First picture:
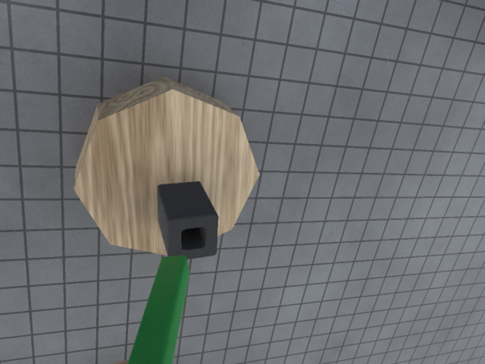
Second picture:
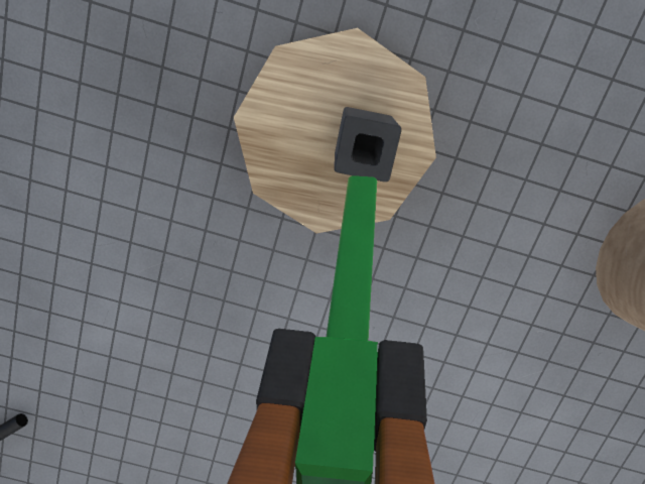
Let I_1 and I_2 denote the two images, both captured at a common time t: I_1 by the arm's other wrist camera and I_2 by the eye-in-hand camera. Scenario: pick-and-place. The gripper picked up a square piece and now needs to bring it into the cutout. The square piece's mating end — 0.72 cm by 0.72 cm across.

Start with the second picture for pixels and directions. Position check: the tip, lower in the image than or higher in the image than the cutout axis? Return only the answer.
Lower

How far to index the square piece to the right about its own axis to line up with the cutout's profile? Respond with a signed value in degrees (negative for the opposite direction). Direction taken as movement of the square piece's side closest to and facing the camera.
+10

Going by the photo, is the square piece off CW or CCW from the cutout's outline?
It's off 10° CCW.

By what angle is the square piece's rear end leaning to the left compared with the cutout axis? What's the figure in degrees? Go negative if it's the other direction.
+5

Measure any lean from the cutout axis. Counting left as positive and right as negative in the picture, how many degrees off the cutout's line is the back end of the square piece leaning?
5°

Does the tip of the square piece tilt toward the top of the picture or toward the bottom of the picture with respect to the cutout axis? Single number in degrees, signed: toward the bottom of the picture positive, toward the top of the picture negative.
-18
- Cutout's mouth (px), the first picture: [193, 238]
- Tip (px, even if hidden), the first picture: [175, 265]
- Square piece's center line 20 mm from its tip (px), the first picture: [162, 319]
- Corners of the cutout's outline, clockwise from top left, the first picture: [181, 229], [206, 226], [205, 247], [181, 251]
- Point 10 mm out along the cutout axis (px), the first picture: [201, 258]
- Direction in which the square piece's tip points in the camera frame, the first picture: [0.00, -0.41, 0.91]
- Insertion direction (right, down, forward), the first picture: [-0.32, -0.43, 0.84]
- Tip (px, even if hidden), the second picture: [362, 187]
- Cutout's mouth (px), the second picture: [367, 149]
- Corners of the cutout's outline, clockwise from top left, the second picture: [356, 132], [385, 138], [378, 166], [350, 161]
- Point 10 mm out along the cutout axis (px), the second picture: [369, 156]
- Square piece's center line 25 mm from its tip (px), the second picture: [356, 251]
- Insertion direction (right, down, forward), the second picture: [0.03, -0.34, 0.94]
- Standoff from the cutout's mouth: 12.1 mm
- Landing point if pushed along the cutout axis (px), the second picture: [360, 177]
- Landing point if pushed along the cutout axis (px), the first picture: [168, 241]

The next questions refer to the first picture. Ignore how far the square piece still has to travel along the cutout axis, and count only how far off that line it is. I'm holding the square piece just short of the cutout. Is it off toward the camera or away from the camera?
It's off toward the camera.
